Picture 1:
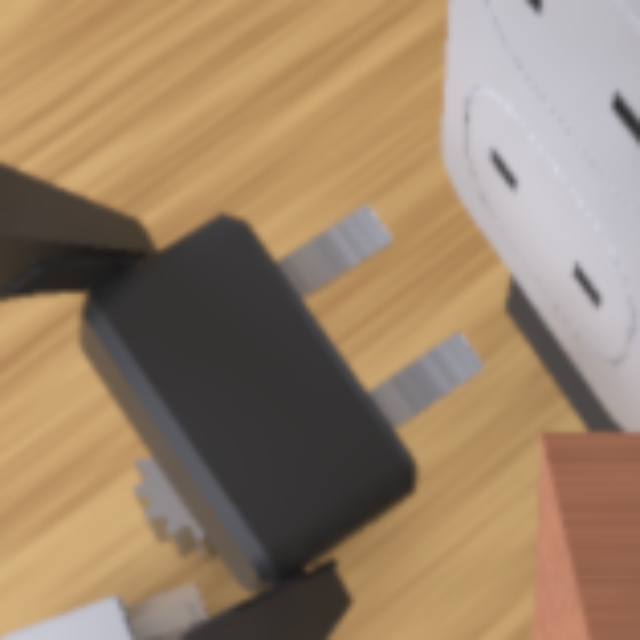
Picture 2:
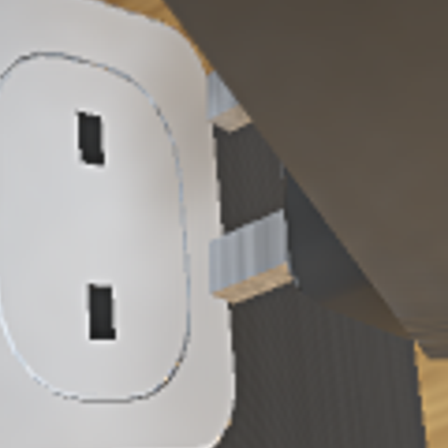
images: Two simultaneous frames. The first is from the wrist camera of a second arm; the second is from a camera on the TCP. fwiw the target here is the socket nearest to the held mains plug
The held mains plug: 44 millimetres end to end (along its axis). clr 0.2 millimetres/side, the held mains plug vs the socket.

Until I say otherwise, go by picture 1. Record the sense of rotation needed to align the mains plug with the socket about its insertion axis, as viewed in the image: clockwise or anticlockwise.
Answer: anticlockwise
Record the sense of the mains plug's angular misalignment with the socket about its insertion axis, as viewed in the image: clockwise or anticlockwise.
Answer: clockwise
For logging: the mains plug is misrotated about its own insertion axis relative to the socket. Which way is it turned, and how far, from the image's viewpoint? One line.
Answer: clockwise 13 degrees
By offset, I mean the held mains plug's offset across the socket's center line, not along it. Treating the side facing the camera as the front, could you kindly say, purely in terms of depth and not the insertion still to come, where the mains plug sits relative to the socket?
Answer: In front of it
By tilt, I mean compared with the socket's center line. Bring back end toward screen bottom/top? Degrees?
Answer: Toward screen top, 5°
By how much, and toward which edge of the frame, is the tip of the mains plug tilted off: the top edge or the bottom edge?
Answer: 5° toward the top edge
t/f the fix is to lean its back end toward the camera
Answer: false
